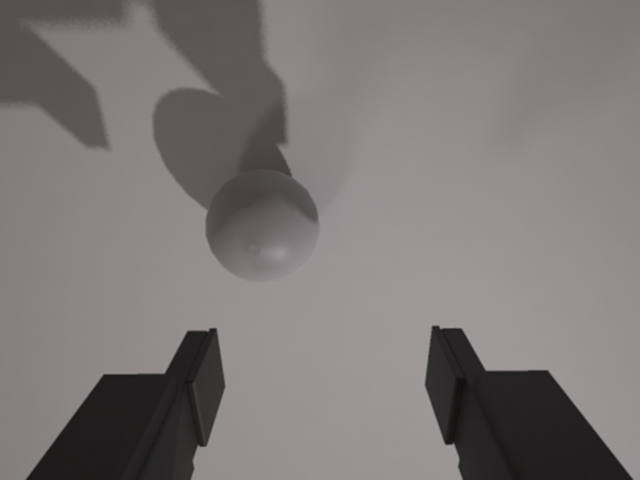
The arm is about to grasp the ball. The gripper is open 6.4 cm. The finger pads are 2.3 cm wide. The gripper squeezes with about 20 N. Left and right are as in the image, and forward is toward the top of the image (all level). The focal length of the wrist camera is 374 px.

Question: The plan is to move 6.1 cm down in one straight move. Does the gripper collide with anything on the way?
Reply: Yes.

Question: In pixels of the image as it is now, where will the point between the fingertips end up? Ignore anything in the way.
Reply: [323, 267]

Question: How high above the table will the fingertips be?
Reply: 0.9 cm

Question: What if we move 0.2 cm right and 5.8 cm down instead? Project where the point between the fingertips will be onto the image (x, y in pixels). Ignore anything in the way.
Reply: [327, 269]
